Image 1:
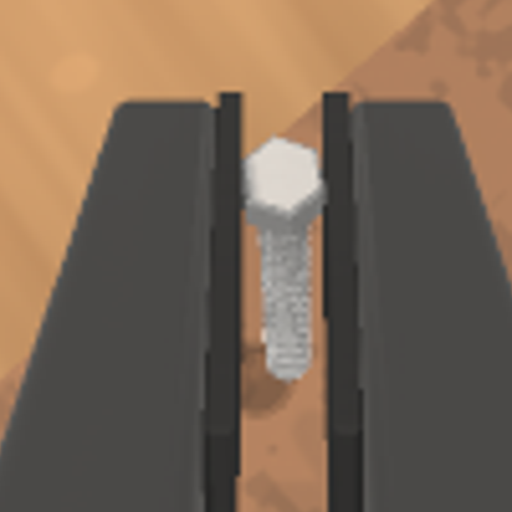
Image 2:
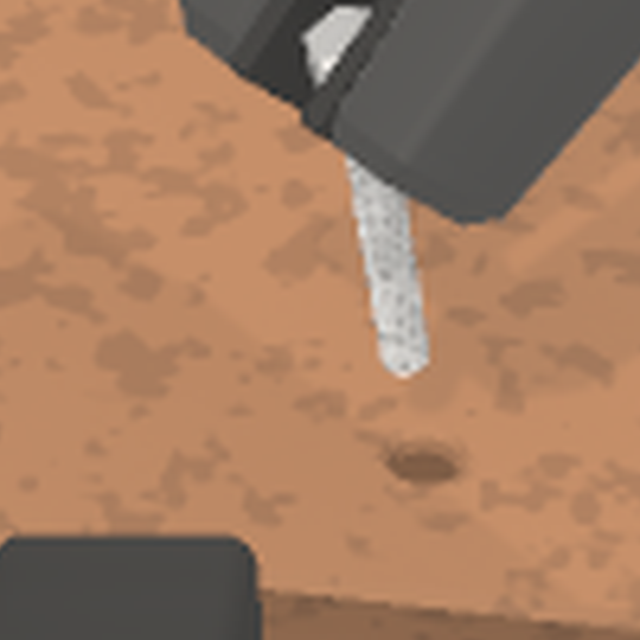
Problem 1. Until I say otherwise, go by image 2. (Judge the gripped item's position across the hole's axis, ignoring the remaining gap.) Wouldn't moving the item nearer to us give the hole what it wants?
Yes

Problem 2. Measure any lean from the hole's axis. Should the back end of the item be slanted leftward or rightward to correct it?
It should be slanted rightward.

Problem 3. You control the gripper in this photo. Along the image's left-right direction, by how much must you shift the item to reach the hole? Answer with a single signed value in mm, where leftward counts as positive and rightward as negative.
-1 mm

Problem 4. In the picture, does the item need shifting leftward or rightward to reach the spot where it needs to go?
It needs shifting rightward.

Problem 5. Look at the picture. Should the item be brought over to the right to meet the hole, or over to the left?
right

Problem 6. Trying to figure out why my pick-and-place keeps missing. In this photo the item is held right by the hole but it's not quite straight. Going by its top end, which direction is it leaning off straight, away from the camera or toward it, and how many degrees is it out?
Toward the camera, 8°

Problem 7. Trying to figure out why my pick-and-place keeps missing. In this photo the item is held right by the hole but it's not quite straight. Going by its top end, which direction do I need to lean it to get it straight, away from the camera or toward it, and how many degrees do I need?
Away from the camera, 8°

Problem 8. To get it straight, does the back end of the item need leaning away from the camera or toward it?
Away from the camera
